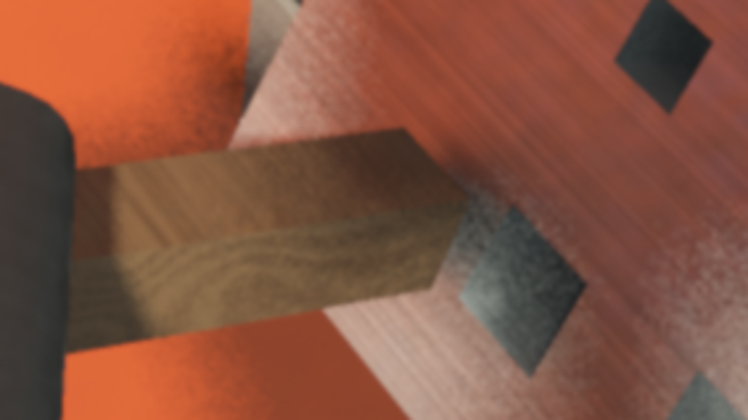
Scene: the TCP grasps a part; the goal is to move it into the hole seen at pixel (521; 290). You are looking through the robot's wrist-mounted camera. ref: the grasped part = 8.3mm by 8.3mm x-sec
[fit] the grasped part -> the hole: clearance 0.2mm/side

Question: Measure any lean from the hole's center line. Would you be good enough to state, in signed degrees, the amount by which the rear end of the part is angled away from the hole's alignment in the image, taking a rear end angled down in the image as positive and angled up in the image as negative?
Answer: +6°

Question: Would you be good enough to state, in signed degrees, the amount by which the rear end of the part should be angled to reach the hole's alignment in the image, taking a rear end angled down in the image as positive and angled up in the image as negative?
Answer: -6°

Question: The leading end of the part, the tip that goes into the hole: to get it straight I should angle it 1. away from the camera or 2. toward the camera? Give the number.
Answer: 1

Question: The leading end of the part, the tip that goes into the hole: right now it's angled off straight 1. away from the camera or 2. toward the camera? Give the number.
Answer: 2

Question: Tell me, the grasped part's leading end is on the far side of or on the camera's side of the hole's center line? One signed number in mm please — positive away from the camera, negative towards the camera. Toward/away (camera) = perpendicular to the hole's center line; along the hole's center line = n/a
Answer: 7.9

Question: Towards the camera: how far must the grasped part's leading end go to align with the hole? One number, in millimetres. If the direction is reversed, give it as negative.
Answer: 7.9

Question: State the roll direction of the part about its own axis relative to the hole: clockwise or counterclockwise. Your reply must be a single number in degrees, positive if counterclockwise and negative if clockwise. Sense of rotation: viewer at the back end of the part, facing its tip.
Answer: 0

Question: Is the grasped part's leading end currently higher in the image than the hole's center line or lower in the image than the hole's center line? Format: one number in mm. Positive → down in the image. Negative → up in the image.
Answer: -6.0

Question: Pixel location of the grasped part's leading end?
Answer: (417, 207)

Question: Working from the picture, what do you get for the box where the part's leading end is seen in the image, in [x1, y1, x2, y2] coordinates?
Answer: [367, 126, 470, 289]

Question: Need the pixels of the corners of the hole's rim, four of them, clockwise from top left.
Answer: (512, 203), (587, 284), (530, 380), (458, 297)

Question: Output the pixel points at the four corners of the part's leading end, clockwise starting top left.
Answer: (404, 126), (470, 199), (431, 289), (367, 215)

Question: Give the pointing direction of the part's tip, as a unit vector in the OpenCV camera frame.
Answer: [0.83, -0.04, 0.56]

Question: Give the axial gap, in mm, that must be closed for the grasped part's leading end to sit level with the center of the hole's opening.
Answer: 2.0 mm

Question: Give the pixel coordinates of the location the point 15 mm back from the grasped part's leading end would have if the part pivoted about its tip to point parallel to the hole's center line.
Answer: (262, 209)

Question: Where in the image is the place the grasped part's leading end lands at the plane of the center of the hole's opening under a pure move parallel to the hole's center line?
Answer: (436, 207)

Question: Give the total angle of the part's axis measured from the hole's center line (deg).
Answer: 8
